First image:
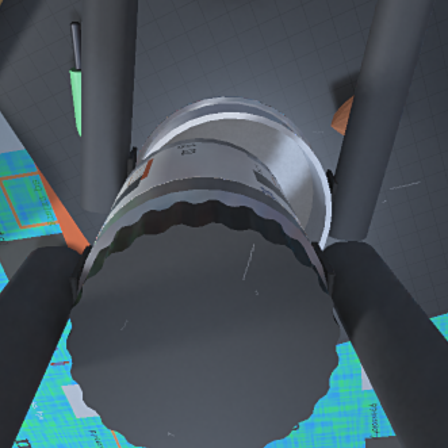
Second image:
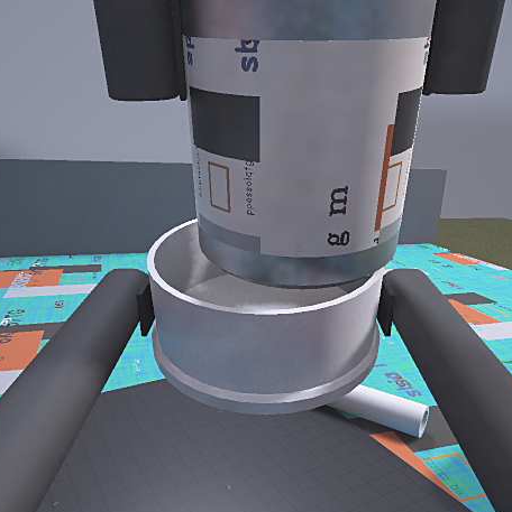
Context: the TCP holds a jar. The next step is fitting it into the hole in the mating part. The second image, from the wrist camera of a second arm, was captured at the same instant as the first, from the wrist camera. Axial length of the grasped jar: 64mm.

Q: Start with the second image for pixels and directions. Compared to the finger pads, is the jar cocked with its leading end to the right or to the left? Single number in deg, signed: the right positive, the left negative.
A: 0
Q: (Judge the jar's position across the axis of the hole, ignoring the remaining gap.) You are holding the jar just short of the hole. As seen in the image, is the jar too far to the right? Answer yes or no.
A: Yes
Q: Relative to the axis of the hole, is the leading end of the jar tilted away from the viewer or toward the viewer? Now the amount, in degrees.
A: 0 degrees
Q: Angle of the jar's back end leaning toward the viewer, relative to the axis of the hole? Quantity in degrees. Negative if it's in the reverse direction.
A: 0
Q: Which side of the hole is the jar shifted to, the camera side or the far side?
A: The far side, 2.7 mm.
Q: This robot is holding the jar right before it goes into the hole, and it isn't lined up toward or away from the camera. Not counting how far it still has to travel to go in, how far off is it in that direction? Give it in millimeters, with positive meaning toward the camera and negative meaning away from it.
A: -2.7 mm
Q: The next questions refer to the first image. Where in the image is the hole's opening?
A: (230, 217)
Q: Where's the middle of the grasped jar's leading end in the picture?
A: (201, 223)
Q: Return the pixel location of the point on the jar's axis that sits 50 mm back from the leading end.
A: (203, 310)
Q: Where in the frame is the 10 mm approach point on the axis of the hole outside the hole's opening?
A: (232, 229)
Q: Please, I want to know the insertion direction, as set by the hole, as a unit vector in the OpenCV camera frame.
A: [-0.02, -0.40, 0.92]
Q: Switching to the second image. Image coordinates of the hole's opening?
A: (265, 250)
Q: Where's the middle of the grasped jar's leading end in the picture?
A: (296, 245)
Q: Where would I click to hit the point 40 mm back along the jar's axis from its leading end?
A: (304, 46)
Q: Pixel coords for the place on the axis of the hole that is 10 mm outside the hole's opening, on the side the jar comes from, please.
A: (265, 208)
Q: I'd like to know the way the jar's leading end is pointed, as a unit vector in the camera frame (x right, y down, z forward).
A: [0.00, 0.85, 0.53]
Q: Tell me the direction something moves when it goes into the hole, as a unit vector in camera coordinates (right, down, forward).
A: [0.00, 0.85, 0.53]
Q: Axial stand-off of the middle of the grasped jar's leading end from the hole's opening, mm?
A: 0.1 mm
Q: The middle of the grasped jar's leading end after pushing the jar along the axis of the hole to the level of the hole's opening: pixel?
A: (296, 246)
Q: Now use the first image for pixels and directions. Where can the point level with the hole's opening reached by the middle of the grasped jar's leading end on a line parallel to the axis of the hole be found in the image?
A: (201, 223)
